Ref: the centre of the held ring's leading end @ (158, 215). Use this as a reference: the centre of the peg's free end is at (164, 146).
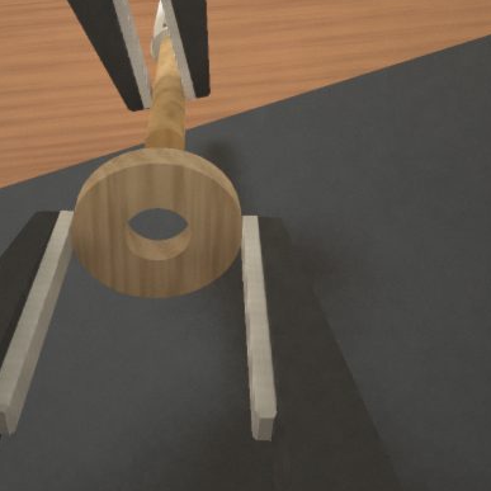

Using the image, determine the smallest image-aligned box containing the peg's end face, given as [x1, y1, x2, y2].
[144, 128, 184, 163]
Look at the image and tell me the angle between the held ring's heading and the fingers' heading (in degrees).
4 degrees
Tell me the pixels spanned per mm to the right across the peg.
5.1
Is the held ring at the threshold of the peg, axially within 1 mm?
no
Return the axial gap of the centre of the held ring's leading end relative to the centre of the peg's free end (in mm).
20.7 mm
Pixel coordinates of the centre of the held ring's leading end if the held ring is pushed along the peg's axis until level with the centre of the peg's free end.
(164, 149)
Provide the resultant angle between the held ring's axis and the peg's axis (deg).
3 degrees
